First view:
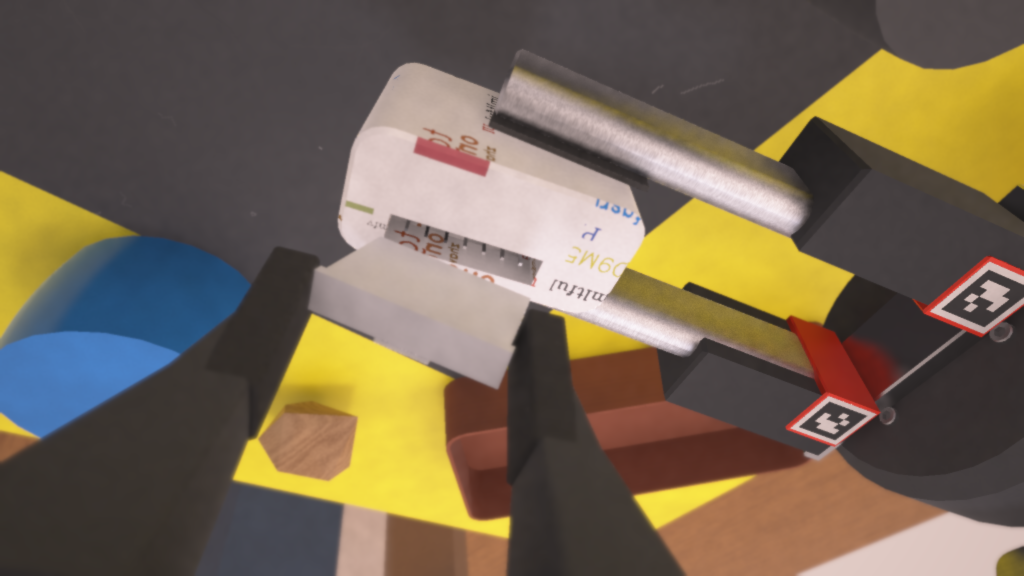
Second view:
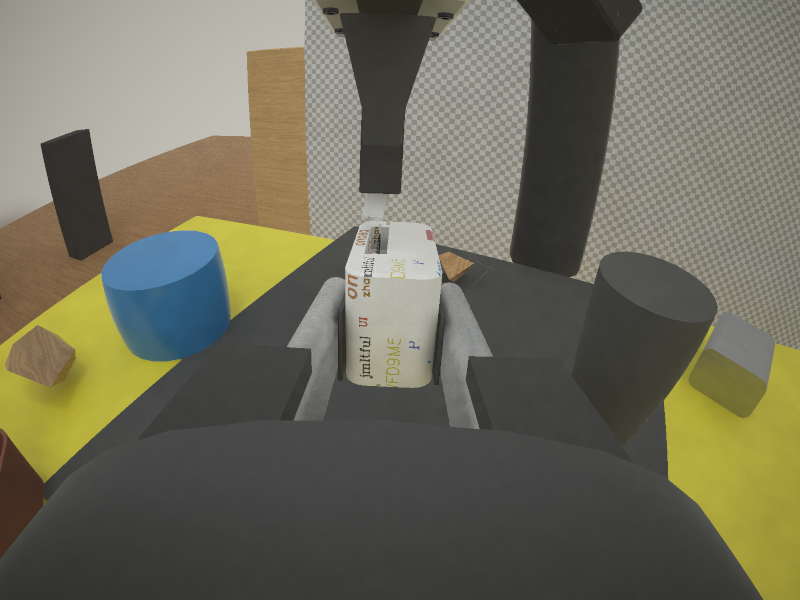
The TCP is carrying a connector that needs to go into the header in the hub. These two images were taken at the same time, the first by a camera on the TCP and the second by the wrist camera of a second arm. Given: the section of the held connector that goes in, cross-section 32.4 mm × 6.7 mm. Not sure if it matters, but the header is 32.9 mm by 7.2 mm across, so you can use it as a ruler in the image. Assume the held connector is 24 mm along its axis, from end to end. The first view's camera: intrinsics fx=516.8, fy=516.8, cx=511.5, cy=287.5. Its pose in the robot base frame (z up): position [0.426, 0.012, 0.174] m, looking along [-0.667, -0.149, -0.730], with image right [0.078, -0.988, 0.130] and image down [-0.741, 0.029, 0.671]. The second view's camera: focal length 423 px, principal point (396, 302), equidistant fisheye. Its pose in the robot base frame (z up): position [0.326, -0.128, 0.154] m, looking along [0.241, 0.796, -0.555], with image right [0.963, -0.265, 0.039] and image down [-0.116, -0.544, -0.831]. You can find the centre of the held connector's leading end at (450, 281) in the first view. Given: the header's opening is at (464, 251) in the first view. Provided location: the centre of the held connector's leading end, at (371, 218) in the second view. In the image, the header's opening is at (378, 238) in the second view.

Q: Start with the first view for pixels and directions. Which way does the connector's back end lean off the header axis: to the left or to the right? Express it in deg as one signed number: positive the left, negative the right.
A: 14
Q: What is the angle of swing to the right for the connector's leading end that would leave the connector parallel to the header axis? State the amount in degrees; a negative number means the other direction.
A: -14
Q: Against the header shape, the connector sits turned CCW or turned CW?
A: CCW
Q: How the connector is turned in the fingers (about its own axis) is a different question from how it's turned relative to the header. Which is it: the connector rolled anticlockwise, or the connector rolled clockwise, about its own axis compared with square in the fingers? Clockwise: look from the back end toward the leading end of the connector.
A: Clockwise
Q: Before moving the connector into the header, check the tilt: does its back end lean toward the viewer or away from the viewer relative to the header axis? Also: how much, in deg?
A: Toward, 17°
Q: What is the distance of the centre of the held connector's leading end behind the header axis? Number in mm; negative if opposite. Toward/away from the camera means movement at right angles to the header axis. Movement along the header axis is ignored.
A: 3
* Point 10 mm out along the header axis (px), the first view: (460, 281)
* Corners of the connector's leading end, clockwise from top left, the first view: (381, 235), (531, 297), (519, 325), (373, 265)
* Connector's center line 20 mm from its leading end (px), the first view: (414, 321)
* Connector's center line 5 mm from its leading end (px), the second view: (374, 204)
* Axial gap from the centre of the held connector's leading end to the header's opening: 7 mm
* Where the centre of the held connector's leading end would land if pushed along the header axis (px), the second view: (370, 237)
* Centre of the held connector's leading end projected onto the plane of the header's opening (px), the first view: (453, 260)
